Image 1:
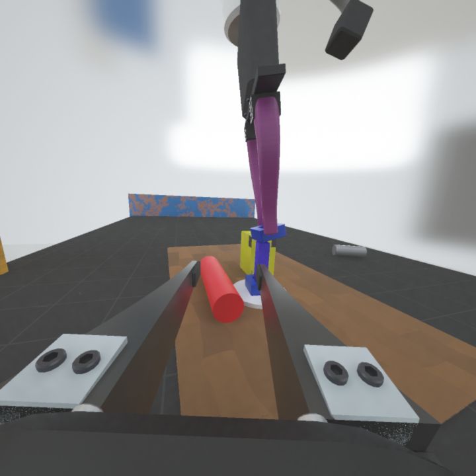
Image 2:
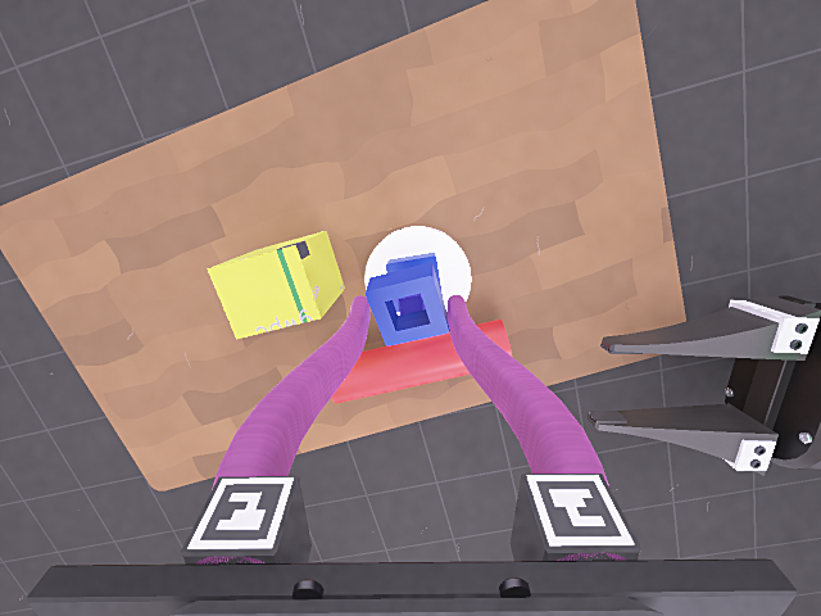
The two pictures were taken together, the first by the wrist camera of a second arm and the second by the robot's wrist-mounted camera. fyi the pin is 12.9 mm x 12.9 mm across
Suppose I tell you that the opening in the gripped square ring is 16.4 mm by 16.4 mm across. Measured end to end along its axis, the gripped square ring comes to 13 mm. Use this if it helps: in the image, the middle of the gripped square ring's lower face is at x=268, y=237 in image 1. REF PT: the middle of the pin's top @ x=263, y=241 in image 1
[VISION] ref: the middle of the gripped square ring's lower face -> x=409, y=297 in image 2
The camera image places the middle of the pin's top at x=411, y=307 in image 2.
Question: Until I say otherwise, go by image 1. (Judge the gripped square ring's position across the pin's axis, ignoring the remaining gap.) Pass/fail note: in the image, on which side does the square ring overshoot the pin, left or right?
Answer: Right
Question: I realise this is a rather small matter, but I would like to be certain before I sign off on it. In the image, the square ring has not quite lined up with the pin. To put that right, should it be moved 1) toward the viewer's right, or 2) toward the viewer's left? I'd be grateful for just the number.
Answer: 2
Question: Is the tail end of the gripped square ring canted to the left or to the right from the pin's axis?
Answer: Left
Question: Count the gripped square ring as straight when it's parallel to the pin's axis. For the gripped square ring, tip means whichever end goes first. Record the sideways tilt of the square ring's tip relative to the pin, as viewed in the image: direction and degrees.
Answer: Right, 13.9°
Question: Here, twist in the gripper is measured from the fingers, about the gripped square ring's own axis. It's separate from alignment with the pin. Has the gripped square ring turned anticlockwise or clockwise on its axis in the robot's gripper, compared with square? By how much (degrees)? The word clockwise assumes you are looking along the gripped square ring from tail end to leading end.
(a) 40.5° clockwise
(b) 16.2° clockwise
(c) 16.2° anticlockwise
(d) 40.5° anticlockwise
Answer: c
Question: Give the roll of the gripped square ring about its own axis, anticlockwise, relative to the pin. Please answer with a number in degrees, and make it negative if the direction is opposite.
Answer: 6.0
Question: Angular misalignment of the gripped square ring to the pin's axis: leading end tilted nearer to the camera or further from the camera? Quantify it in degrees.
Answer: 2.8° further
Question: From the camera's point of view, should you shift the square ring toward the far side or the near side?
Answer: The near side
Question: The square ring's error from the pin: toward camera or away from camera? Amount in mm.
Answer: Away from camera, 2.1 mm.
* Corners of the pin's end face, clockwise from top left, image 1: x=257, y=240, x=265, y=240, x=269, y=242, x=260, y=242
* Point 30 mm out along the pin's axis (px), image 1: x=264, y=215
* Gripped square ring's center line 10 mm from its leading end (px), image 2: x=408, y=309
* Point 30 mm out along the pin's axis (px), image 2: x=408, y=329
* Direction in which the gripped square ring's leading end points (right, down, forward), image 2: [0.05, -0.52, 0.85]
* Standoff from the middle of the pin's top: 4.9 mm
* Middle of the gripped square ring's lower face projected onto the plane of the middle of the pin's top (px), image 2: x=409, y=295
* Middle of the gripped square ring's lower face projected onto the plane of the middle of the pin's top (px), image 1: x=268, y=241
